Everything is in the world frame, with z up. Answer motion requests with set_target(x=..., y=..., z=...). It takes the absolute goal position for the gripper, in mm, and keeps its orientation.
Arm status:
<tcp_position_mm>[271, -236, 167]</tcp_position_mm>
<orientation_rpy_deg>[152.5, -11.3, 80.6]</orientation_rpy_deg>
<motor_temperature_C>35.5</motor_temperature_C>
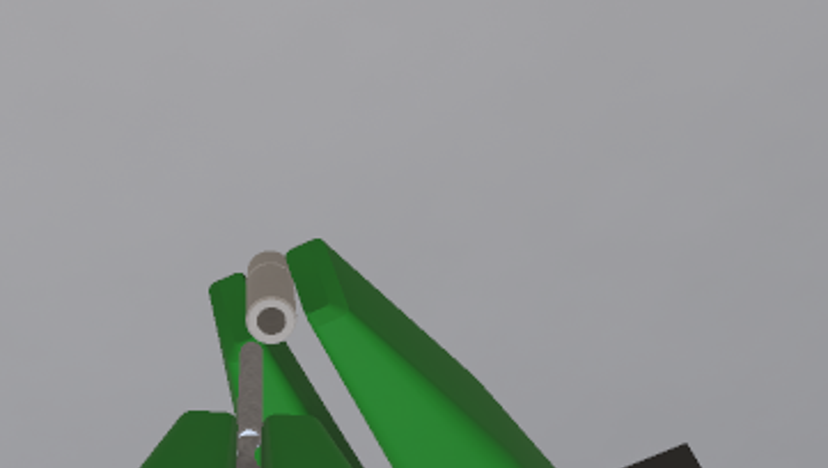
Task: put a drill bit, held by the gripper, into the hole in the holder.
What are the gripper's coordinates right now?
[271, -236, 167]

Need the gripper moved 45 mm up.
set_target(x=271, y=-236, z=212)

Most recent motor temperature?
35.5 C
